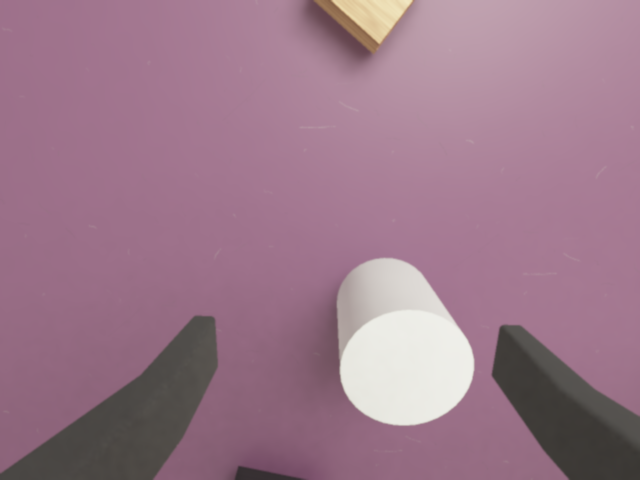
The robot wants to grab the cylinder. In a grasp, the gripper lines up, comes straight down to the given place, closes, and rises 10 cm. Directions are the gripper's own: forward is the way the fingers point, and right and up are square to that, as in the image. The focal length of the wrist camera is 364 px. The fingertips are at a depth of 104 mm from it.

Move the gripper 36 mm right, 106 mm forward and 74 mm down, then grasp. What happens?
It's held firmly, and lifts cleanly.
